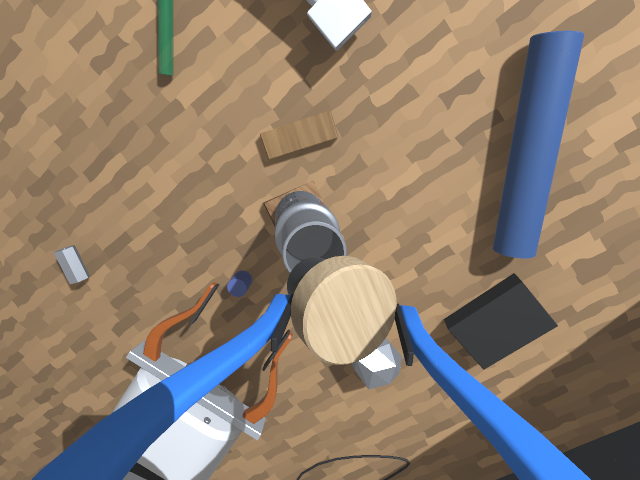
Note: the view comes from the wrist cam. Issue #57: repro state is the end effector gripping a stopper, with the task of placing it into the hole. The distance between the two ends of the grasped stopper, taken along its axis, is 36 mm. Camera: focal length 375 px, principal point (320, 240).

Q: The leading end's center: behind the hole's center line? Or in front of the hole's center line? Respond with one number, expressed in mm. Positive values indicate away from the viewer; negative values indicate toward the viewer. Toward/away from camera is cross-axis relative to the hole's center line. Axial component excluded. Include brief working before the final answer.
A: Leading end at (312, 282), hole at (315, 253)
Gap along the axis ≈ 12.6 mm
Pushed straight in, it lands at (309, 273)
Its miss has a component of 17.3 px away from the viewer
Scale that way ≈ 2.08 px/mm
Offset = 17.3 / 2.08 = 8.3 mm
Answer: 8.3
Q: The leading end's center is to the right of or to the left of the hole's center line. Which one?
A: Left
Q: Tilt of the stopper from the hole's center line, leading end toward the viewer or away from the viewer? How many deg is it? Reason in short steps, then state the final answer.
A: Leading end at (312, 282)
30 mm back along its center line: (345, 310)
If it were straight, that would be at (320, 311)
The difference has a component of 8.2 px away from the viewer
At about 2.6 px/mm, that's 8.2 / 2.6 = 3.2 mm
Its tail end leans asin(3.2 / 30) = 6° that way, so its leading end points toward the viewer
Answer: Toward, 6°
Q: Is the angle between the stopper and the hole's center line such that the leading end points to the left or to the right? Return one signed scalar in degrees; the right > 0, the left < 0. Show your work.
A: Leading end at (312, 282)
30 mm back along its center line: (345, 310)
If it were straight, that would be at (320, 311)
The difference has a component of 24.4 px to the right
At about 2.83 px/mm, that's 24.4 / 2.83 = 8.6 mm
Its tail end leans asin(8.6 / 30) = 17° that way, so its leading end points to the left
Answer: -17
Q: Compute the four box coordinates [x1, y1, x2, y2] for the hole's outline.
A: [285, 225, 343, 281]
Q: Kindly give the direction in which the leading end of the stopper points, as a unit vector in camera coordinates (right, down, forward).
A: [-0.41, -0.22, 0.88]
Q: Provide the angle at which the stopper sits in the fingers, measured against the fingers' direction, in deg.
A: 30°
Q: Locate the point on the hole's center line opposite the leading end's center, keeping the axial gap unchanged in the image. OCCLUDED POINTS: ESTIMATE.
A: (318, 261)
